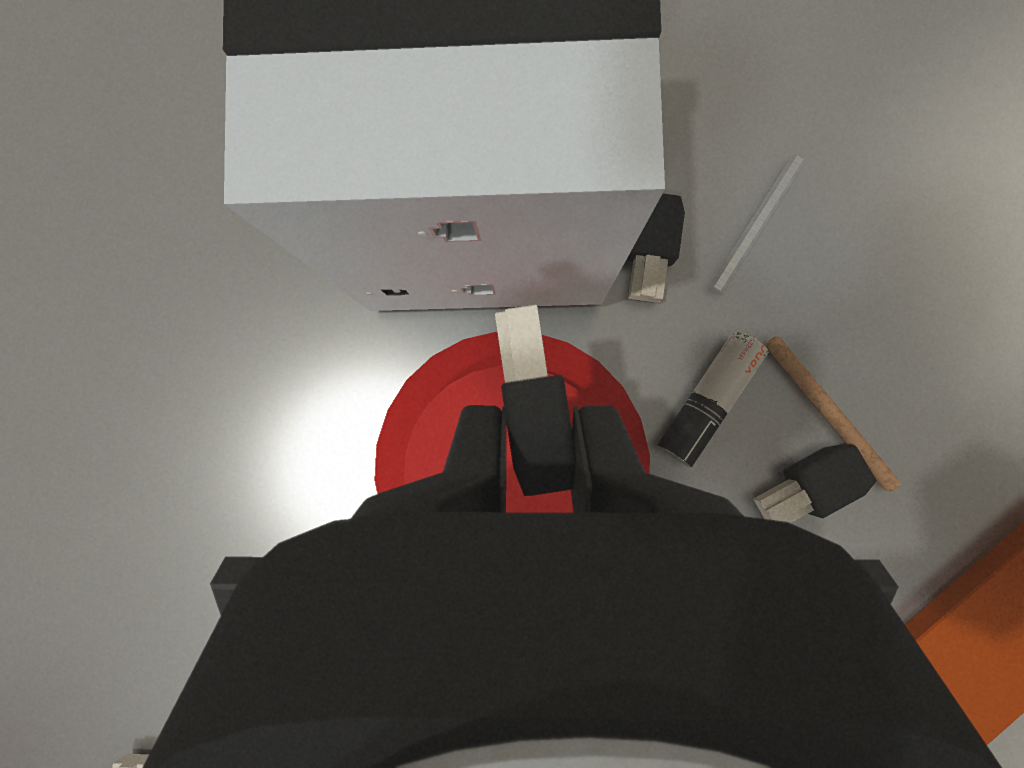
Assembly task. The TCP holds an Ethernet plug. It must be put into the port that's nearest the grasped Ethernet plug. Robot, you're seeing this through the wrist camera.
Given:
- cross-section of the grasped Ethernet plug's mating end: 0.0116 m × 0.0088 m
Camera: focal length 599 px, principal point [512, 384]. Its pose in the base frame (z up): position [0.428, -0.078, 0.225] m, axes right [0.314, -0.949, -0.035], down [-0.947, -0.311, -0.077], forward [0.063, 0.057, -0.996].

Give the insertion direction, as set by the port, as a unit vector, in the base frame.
[0.94, 0.33, 0.00]
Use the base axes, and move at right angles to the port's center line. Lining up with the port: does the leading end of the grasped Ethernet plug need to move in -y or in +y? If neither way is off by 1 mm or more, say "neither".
+y
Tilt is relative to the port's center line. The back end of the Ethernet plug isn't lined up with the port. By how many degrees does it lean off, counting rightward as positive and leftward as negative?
+7.4°
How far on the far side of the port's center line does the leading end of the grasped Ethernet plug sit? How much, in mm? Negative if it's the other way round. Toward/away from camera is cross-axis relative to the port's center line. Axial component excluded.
-7.8
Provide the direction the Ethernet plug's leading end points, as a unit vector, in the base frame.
[0.89, 0.45, 0.07]
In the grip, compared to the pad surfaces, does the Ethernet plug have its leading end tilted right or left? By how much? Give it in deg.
Left, 8.8 degrees
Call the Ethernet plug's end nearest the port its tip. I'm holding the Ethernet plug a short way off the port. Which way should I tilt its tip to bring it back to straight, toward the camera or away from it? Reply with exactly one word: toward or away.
away
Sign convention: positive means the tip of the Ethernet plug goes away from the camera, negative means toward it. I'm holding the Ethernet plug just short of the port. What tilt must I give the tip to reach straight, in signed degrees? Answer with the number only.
3.7
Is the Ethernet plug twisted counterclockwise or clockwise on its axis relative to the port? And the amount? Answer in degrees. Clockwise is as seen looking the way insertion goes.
Clockwise, 2.0 degrees
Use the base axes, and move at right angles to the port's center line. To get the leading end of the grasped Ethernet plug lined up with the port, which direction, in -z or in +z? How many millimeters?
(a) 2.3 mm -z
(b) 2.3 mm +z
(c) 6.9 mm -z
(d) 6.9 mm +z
c
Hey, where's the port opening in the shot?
[459, 231]
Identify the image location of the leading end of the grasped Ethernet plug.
[520, 310]
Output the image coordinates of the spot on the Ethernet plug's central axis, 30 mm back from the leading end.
[541, 448]
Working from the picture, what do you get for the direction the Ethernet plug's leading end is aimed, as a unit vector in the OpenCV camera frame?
[-0.15, -0.99, 0.01]
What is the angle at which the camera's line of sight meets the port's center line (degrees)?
71.2 degrees
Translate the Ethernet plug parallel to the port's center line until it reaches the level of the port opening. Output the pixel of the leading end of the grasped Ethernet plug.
[518, 219]
